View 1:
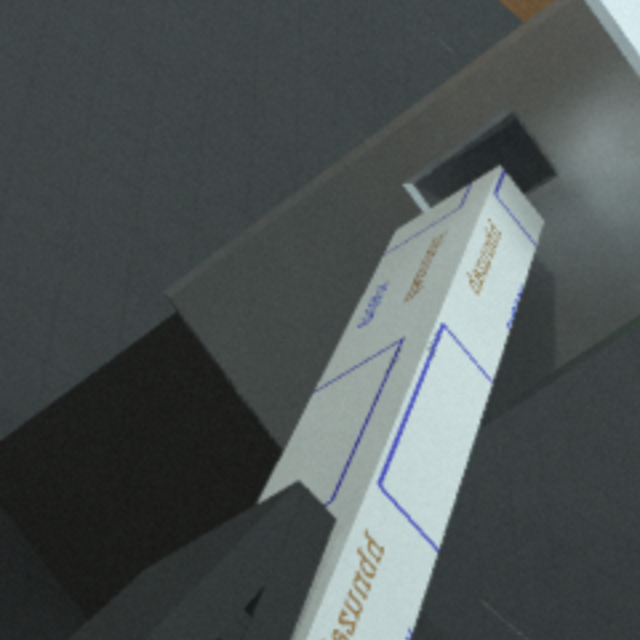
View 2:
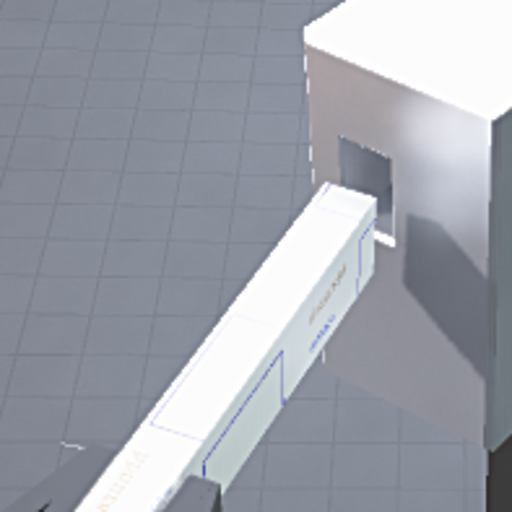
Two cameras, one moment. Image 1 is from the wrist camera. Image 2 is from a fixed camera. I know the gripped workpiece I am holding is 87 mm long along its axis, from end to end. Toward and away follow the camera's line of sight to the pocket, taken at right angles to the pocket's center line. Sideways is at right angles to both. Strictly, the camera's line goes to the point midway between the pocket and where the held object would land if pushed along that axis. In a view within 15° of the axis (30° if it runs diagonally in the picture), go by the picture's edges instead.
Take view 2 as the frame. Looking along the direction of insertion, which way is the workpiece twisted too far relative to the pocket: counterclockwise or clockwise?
clockwise
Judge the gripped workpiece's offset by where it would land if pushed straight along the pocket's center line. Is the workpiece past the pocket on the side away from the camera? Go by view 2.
No
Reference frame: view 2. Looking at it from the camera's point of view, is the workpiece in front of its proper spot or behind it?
front
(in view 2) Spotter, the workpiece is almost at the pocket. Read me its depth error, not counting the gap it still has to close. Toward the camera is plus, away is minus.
+1.5 mm
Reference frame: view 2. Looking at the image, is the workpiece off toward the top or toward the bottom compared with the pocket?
It's off toward the bottom of the image.
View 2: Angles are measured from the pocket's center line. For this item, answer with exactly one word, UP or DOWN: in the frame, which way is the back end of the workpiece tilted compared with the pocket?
DOWN
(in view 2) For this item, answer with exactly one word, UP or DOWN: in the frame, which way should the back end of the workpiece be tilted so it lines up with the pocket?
UP
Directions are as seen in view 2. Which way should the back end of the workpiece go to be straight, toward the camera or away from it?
Away from the camera, by 9.0°.
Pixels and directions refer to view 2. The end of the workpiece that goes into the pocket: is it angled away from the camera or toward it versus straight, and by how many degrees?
Away from the camera, 9.0°
